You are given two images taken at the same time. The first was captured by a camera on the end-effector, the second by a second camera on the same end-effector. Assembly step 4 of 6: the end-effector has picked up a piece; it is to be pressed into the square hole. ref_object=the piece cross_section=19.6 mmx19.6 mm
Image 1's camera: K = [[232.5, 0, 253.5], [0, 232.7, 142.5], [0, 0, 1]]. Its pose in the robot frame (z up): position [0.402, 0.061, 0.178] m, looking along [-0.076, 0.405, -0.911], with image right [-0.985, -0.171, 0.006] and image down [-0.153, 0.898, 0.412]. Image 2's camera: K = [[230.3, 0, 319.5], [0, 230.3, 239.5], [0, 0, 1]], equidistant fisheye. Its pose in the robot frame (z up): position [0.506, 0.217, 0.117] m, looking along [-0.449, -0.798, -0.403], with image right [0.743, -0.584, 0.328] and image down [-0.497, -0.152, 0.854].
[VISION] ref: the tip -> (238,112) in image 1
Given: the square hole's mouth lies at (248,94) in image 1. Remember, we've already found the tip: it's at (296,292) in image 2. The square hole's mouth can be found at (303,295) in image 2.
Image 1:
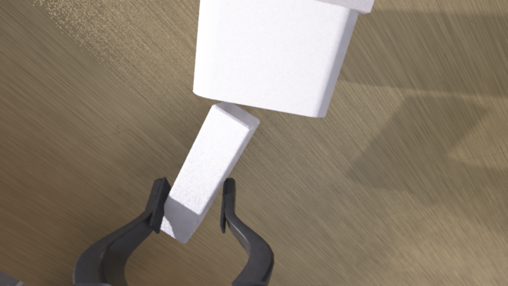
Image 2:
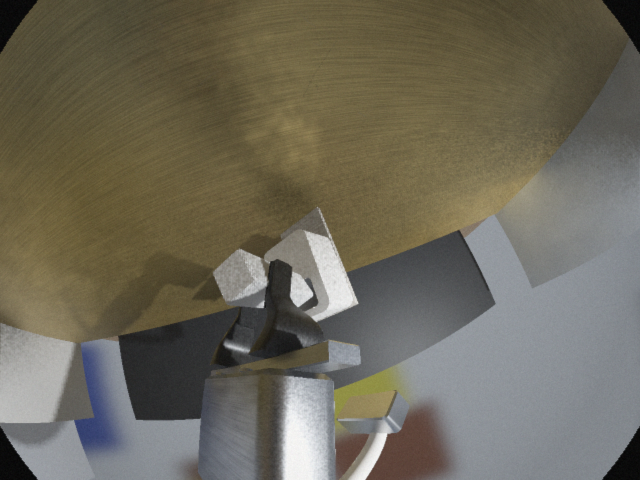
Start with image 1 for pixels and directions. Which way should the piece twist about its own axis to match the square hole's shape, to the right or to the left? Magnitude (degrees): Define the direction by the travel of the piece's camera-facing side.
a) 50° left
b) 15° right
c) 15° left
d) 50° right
b
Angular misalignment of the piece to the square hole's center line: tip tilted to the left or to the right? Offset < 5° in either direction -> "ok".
Right
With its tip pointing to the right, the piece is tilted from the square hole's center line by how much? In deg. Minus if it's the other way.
18
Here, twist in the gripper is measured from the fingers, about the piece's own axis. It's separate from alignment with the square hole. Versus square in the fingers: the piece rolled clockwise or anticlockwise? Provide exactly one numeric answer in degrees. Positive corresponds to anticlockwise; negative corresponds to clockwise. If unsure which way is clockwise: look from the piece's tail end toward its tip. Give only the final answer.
15
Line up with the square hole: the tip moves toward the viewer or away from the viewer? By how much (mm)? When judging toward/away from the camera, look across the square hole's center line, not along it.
2.0 mm toward
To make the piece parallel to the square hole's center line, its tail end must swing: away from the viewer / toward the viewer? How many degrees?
1° away
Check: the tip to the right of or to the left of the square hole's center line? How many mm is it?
2.7 mm left
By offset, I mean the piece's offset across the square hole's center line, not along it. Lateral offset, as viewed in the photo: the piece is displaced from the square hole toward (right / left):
Left
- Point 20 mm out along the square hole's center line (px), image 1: (240,137)
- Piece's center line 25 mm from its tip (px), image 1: (214,156)
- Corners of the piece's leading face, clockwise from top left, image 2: (281,289), (299,275), (313,294), (293,309)
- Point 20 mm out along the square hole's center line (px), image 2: (284,296)
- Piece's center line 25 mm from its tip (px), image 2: (280,288)
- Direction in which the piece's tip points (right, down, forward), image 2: [0.30, 0.30, 0.91]
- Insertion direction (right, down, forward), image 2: [0.57, 0.16, 0.80]
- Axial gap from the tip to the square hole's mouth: 9.3 mm
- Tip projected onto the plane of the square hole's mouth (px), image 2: (304,292)
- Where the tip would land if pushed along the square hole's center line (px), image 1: (242,92)
